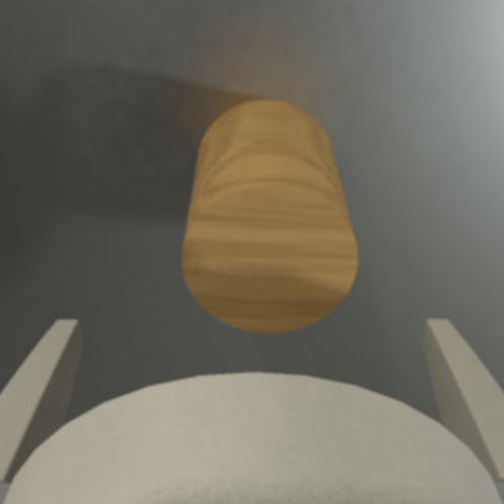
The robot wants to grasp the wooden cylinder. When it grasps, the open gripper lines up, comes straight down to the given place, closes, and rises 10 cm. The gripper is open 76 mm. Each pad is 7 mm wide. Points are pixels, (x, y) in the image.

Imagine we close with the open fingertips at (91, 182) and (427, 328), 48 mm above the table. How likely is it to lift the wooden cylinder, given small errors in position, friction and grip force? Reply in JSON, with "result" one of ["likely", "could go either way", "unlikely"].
{"result": "could go either way"}
